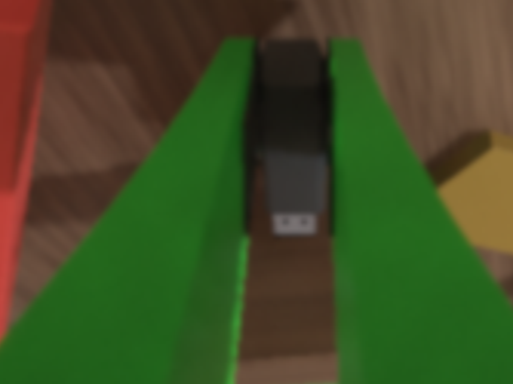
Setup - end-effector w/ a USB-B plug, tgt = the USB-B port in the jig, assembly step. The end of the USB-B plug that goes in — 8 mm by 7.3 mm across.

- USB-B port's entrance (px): (294, 218)
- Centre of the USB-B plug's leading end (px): (295, 217)
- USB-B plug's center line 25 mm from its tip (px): (293, 152)
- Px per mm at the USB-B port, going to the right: 4.8
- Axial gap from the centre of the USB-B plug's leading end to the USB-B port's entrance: 5.5 mm
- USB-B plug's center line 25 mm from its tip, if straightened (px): (293, 152)
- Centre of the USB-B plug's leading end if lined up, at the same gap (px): (293, 205)
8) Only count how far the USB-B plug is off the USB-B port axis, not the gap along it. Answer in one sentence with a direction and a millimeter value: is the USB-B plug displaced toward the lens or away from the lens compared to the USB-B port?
It is displaced 2.4 mm toward the lens.
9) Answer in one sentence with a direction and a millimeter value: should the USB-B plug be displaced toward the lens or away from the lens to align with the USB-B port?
It should be displaced 2.4 mm away from the lens.
